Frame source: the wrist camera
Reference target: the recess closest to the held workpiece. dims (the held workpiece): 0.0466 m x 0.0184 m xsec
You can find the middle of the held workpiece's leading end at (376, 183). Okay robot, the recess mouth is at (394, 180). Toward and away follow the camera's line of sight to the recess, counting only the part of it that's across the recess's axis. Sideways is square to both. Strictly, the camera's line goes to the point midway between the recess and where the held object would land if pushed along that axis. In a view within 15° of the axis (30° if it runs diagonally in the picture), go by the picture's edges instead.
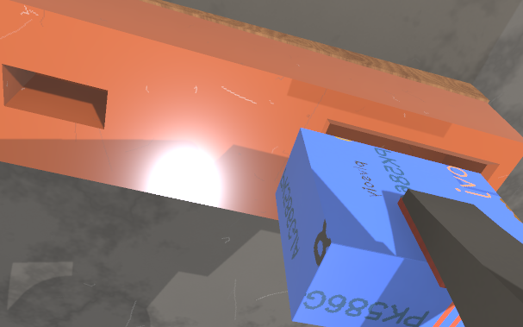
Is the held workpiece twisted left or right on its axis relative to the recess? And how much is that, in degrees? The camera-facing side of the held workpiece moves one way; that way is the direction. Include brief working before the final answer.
Across its leading end, its midline runs from (361, 212) to (394, 151)
Matched to the recess, that would run from (361, 212) to (394, 151)
So it's rolled about 0°
Answer: 0°
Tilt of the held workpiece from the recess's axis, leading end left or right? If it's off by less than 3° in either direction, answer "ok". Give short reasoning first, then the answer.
Leading end at (376, 183)
30 mm back along its center line: (417, 269)
If it were straight, that would be at (415, 272)
The difference has a component of 3.7 px right
At about 5.45 px/mm, that's 3.7 / 5.45 = 0.7 mm
Its back end leans asin(0.7 / 30) = 1° that way, so its leading end points left
Answer: ok
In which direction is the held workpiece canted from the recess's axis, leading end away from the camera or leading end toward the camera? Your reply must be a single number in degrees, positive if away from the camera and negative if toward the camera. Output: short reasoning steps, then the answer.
If it were straight, the held workpiece would be seen about 38° from end-on
It's seen about 37° from end-on
Its back end leans 38 - 37 = 1° toward the camera, so its leading end points away from the camera
Answer: 1
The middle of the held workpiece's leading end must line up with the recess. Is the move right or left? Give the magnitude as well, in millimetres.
right, 4.6 mm
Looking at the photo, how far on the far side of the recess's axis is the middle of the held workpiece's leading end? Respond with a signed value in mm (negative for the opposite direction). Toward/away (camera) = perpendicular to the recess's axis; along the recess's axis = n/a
-18.8
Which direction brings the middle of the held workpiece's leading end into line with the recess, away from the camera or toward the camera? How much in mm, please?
away, 18.8 mm
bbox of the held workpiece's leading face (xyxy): [275, 127, 480, 230]
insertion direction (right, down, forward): [-0.03, -0.61, 0.79]
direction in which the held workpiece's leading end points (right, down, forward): [-0.04, -0.59, 0.81]
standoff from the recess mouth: 21.7 mm
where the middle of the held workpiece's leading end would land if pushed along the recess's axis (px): (358, 140)
